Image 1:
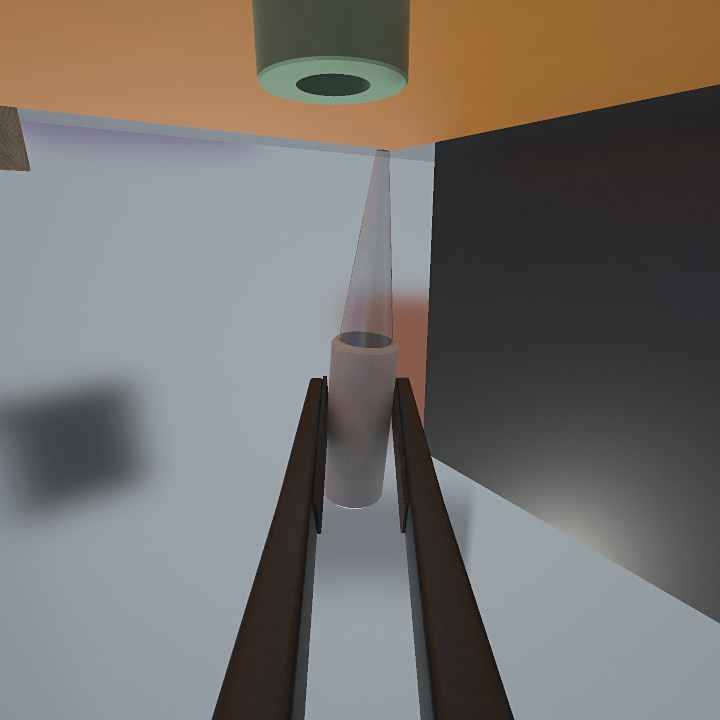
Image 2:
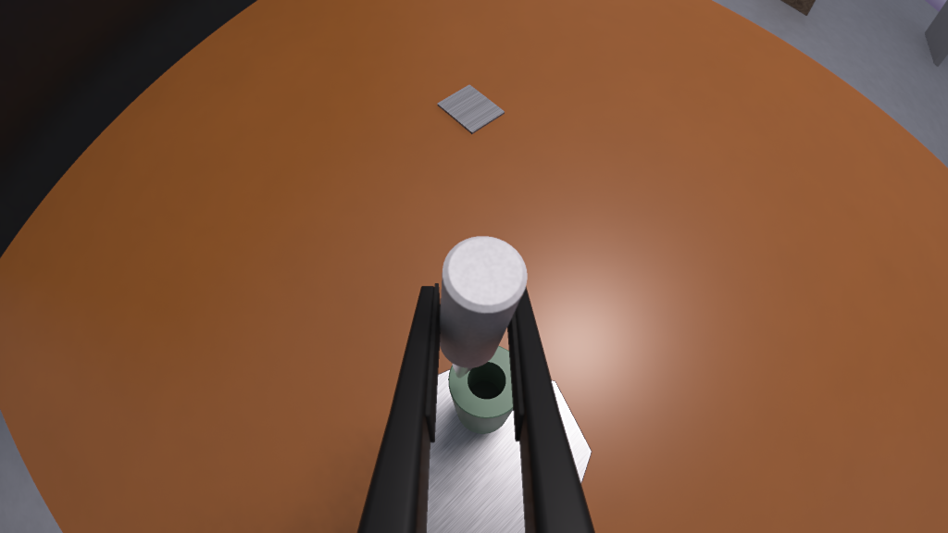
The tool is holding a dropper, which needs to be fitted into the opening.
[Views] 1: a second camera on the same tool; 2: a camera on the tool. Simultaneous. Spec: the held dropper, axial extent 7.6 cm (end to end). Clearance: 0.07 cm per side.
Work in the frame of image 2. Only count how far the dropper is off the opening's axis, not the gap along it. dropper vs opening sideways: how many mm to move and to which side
9 mm, right
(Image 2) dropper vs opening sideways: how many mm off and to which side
9 mm, left
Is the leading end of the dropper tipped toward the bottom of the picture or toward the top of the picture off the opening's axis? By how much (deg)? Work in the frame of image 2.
1.9° down
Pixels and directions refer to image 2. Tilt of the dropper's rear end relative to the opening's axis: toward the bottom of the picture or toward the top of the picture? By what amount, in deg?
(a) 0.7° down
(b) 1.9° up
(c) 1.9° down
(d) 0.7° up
b
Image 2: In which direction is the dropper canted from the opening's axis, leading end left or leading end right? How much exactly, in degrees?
5.1° left
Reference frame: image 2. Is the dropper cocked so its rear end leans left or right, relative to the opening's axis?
Right
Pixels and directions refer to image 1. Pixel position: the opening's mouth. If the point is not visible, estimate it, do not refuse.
[333, 85]
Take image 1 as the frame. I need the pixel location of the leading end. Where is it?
[382, 150]
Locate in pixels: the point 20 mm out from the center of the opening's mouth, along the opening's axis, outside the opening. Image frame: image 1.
[336, 205]
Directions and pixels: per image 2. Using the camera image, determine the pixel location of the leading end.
[459, 374]
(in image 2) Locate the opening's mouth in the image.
[486, 380]
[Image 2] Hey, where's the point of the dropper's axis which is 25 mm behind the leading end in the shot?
[465, 353]
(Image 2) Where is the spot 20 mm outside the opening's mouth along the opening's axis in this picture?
[488, 368]
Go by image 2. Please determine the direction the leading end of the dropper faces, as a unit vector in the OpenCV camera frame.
[-0.09, 0.45, 0.89]
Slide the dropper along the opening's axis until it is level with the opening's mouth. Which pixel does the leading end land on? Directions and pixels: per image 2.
[460, 380]
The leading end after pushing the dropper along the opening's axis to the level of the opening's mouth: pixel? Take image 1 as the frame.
[383, 85]
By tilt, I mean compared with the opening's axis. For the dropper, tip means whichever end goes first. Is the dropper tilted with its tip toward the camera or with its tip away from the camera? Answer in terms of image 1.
It's tilted 1.9° with its tip toward the camera.
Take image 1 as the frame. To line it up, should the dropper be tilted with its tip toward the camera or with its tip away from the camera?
Tilt it 1.9° with its tip away from the camera.
